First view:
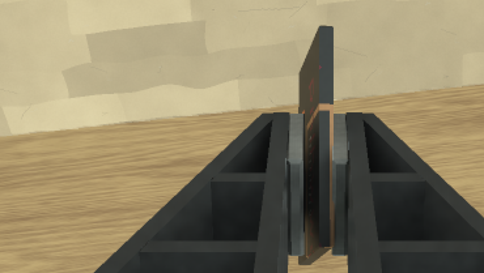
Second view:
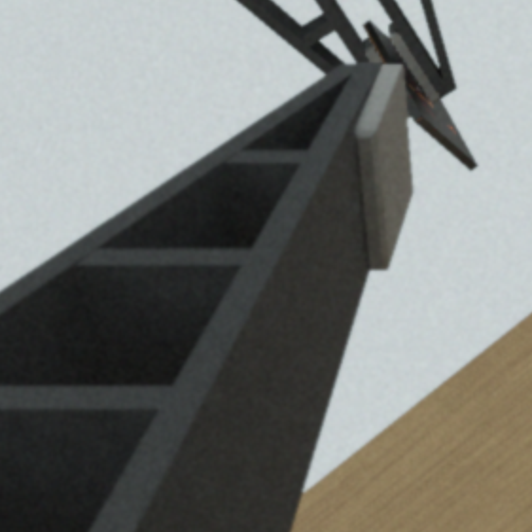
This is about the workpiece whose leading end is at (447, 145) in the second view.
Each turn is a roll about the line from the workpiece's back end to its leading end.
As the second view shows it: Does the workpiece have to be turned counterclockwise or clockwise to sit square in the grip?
clockwise
